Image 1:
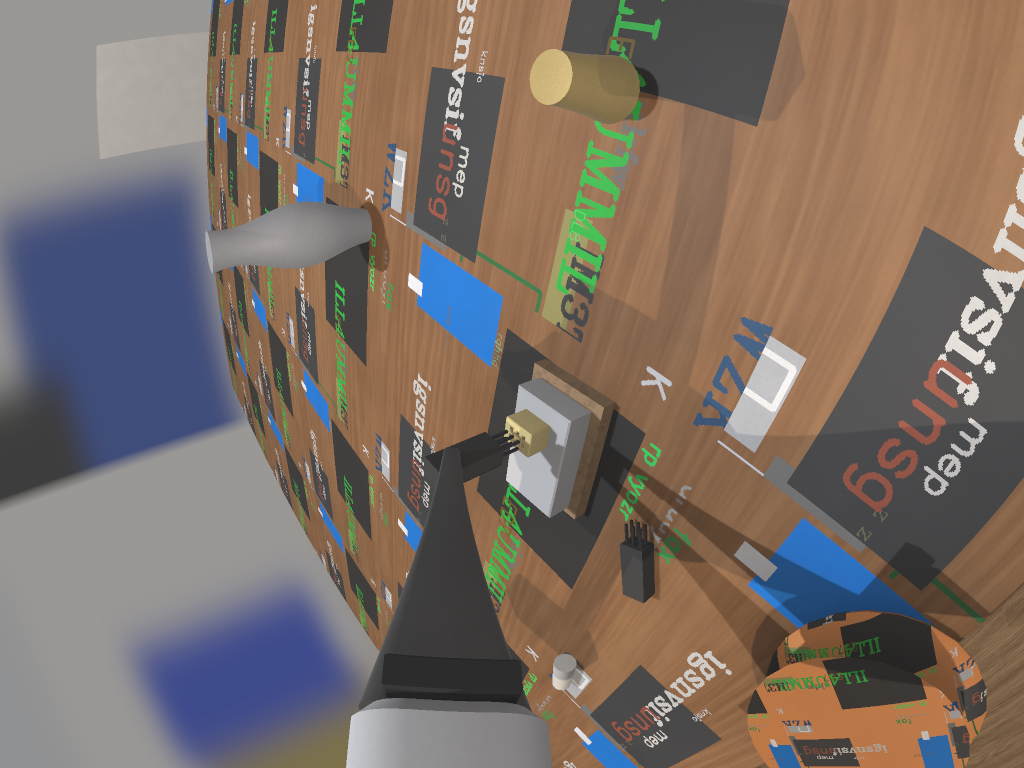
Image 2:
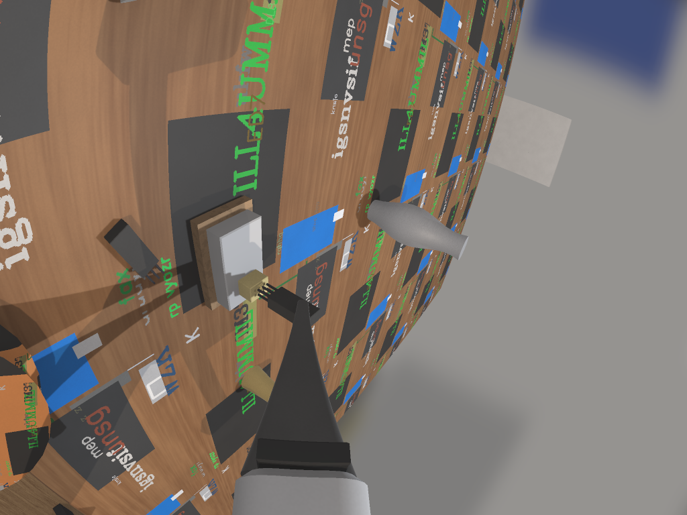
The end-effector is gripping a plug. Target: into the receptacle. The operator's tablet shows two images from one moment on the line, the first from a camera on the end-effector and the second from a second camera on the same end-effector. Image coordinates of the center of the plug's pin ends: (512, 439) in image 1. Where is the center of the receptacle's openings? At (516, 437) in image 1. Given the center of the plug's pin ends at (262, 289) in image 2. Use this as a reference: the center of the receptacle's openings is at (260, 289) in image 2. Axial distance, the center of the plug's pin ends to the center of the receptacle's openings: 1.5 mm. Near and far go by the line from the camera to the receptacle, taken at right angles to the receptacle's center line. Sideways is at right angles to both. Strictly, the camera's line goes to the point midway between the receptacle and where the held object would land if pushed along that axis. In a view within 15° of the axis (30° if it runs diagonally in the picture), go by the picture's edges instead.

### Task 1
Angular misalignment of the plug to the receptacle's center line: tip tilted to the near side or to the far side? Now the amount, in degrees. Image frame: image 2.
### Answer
0°
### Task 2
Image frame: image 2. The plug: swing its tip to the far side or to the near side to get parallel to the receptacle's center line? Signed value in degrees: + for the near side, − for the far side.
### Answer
0
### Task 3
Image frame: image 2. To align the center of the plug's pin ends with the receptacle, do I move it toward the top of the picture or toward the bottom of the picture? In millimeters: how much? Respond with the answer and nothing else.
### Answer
1 mm down
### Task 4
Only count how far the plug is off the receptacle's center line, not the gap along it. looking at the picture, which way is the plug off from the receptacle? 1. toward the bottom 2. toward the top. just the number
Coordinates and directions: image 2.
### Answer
2
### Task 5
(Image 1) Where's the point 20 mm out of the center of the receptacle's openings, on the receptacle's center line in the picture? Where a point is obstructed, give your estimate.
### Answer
(475, 455)
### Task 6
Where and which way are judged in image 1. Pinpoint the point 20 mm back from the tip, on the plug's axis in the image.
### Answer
(470, 458)
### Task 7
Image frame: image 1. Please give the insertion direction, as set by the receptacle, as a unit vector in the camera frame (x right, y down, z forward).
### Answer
[0.76, -0.27, 0.60]
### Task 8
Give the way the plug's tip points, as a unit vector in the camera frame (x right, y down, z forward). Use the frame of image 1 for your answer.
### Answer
[0.76, -0.28, 0.59]
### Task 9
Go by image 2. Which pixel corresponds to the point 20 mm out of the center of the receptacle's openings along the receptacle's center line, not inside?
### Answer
(286, 306)
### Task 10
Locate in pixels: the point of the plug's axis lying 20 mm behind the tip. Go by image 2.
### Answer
(289, 305)
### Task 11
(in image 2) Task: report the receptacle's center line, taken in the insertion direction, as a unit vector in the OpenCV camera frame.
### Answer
[-0.83, -0.40, 0.40]
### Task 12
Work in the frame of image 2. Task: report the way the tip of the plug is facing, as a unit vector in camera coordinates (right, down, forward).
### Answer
[-0.83, -0.40, 0.40]
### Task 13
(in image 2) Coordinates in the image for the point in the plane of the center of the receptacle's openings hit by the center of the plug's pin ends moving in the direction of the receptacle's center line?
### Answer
(260, 288)
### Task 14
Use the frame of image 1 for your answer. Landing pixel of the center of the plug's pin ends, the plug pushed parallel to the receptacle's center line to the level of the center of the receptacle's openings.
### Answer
(515, 438)
